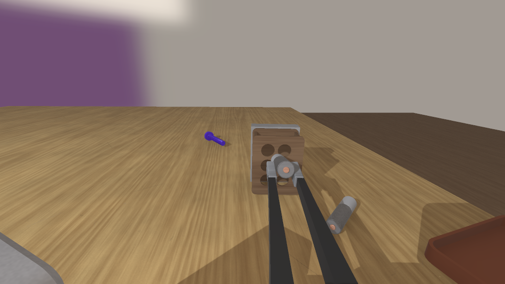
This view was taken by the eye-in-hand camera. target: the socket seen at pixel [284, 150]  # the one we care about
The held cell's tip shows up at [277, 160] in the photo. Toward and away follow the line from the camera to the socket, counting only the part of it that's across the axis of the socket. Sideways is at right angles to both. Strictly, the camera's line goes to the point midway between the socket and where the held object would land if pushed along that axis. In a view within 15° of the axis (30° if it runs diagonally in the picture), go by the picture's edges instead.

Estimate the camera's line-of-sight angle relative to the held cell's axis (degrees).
11°
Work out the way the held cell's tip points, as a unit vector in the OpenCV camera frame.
[-0.01, -0.06, 1.00]
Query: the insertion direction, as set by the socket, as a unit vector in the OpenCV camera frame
[0.00, -0.31, 0.95]
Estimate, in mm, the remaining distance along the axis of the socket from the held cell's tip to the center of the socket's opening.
Can't tell exactly from this far: roughly 0 to 15 mm. A closer look would help.
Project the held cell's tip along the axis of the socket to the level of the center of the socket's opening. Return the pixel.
[276, 156]
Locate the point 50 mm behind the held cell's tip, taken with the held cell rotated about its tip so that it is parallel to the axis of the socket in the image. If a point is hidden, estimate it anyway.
[284, 184]
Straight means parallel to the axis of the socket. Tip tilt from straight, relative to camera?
13° away from the camera.
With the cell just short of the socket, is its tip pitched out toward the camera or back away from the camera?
Back away from the camera
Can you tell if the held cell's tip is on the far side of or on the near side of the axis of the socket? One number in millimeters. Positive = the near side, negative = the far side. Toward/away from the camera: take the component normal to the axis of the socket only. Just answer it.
-3
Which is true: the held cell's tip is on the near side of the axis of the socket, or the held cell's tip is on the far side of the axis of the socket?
Far side
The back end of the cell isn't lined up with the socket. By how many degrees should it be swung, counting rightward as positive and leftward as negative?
-6°
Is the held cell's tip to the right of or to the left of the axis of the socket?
Left
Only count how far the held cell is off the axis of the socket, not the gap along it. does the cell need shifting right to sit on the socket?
yes
